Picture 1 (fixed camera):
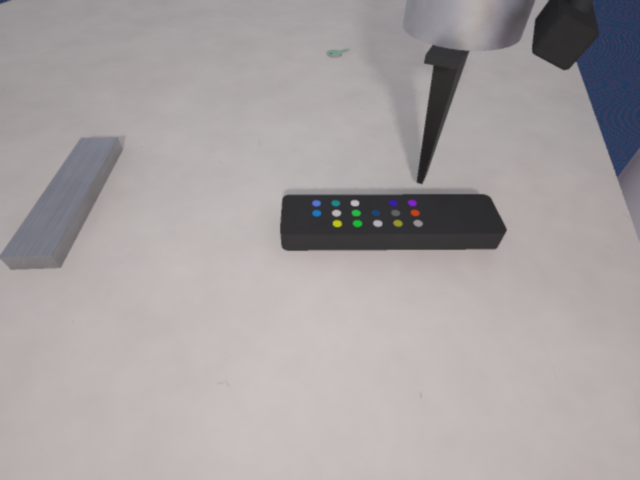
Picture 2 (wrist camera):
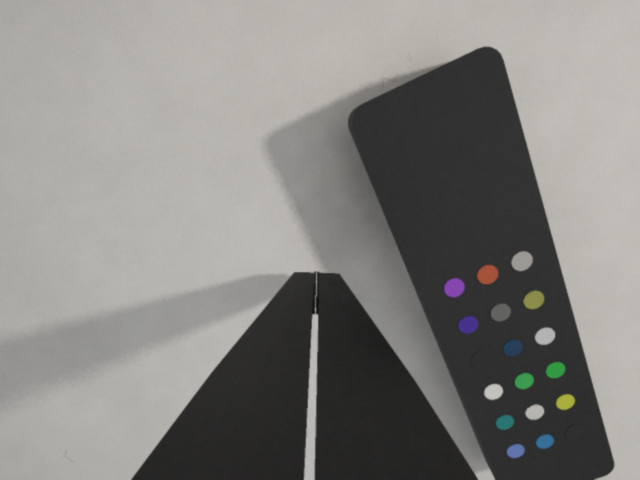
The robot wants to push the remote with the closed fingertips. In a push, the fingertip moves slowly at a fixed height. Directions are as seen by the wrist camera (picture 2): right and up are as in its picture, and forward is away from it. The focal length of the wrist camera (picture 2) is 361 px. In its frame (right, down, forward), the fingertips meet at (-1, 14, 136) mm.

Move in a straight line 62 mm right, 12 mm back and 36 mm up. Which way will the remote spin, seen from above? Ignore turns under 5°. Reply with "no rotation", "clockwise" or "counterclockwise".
clockwise

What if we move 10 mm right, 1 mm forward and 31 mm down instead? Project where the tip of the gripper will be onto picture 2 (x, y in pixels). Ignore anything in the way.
(342, 360)
